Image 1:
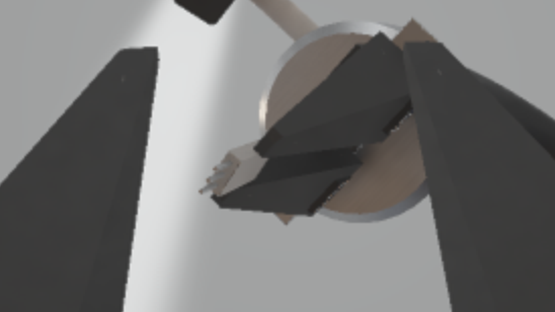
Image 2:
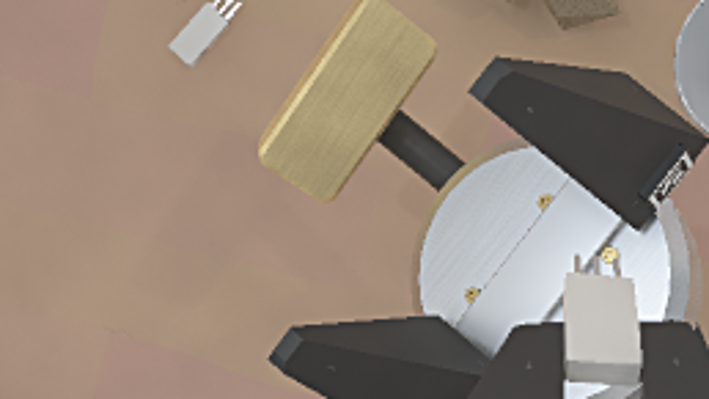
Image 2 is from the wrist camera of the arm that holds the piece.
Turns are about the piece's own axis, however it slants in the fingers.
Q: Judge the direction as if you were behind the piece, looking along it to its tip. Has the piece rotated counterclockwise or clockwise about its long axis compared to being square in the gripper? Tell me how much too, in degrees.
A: 8° clockwise

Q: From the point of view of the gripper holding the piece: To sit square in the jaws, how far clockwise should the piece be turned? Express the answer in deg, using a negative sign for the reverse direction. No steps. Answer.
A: -8

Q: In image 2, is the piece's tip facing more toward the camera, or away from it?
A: Away

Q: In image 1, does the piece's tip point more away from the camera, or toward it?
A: Toward
